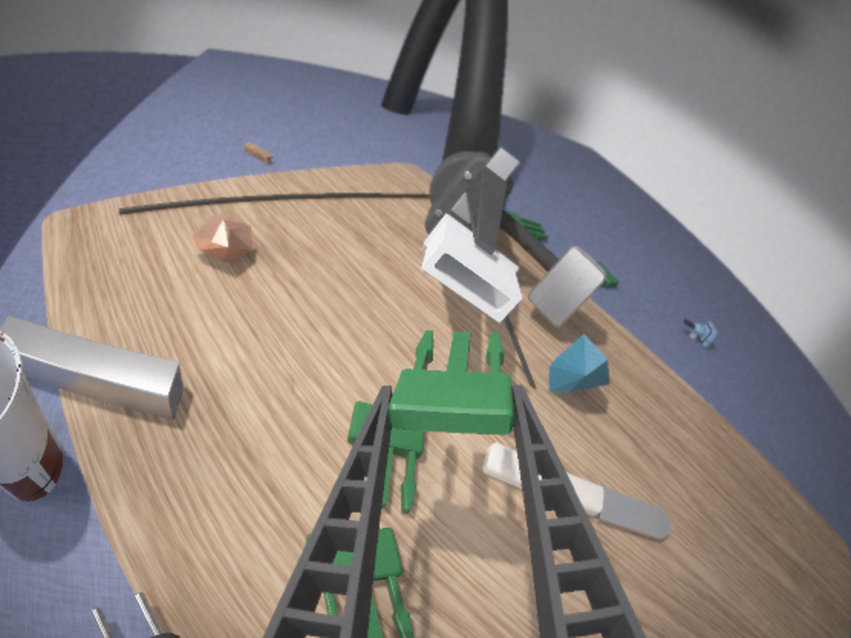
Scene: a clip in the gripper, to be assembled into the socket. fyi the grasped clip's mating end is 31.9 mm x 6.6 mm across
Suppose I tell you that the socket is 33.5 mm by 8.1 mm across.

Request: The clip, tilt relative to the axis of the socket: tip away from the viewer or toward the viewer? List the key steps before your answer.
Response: Tip at (462, 338)
50 mm back along its center line: (449, 422)
If it were straight, that would be at (460, 429)
The difference has a component of 6.7 px toward the viewer
At about 2.49 px/mm, that's 6.7 / 2.49 = 2.7 mm
Its rear end leans asin(2.7 / 50) = 3° that way, so its tip points away from the viewer
Final answer: Away
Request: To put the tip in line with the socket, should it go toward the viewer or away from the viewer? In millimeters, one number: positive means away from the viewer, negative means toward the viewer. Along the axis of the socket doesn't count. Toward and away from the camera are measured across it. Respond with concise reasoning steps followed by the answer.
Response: Tip at (462, 338), socket at (472, 283)
Gap along the axis ≈ 13.0 mm
Pushed straight in, it lands at (462, 322)
Its miss has a component of 39.0 px away from the viewer
Scale that way ≈ 2.2 px/mm
Offset = 39.0 / 2.2 = 17.7 mm
Final answer: -17.7
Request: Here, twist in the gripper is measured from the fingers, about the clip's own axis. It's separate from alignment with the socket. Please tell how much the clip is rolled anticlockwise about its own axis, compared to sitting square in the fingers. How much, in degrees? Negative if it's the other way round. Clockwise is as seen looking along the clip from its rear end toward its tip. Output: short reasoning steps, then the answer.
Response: Across its tip, its midline runs from (425, 337) to (499, 339)
Square in the fingers, that would run from (425, 337) to (499, 339)
So it's rolled about 0°
Final answer: 0
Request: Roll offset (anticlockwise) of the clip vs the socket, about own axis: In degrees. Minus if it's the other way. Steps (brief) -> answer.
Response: Across its tip, its midline runs from (425, 337) to (499, 339)
Matched to the socket, that would run from (432, 317) to (490, 359)
So it's rolled about 38° anticlockwise
Final answer: 38
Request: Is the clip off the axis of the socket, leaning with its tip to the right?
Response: Yes
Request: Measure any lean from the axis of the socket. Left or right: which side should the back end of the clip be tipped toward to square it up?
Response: Right
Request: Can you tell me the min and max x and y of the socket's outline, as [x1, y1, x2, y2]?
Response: [432, 251, 511, 313]
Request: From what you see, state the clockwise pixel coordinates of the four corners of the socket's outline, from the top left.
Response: (445, 251), (511, 299), (498, 313), (432, 266)
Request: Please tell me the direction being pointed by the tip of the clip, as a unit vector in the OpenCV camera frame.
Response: [0.10, -0.37, 0.92]
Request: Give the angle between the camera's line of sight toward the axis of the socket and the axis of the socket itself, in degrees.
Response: 24°
